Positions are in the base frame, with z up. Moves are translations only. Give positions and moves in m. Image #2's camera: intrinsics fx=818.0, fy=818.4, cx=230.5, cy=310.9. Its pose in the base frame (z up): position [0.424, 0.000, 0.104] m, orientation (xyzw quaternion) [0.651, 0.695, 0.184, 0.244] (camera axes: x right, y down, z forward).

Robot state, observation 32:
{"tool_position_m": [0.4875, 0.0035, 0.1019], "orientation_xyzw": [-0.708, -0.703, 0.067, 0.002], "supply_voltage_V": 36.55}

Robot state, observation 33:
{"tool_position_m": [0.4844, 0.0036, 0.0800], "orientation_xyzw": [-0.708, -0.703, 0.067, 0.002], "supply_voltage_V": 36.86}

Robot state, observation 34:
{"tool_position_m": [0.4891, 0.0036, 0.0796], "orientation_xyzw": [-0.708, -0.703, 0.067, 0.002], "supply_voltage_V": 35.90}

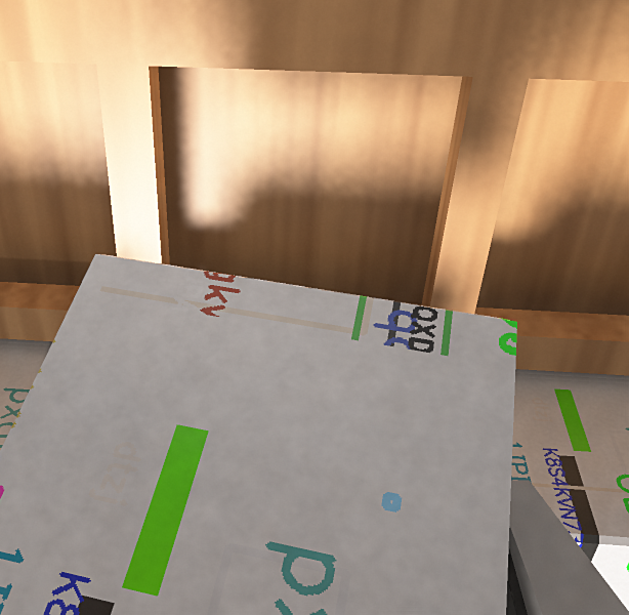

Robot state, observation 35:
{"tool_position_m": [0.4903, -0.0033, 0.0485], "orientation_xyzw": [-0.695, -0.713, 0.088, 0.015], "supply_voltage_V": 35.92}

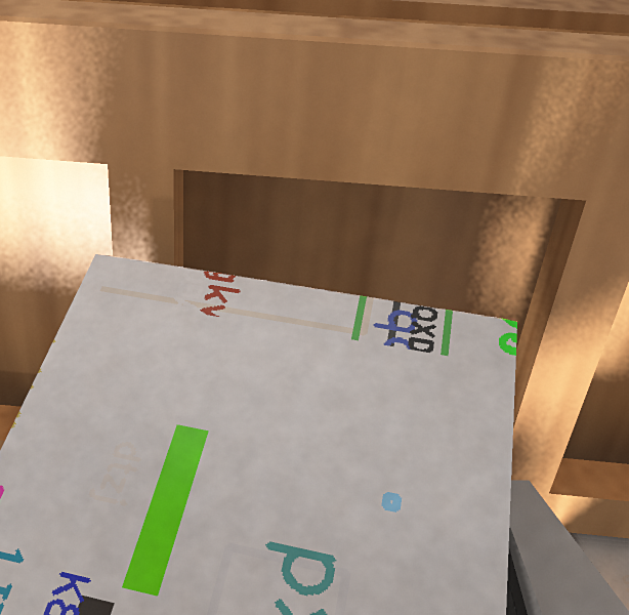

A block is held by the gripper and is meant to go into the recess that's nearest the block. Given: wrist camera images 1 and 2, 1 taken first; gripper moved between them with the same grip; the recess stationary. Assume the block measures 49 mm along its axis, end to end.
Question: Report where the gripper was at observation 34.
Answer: [0.4891, 0.0036, 0.0796]
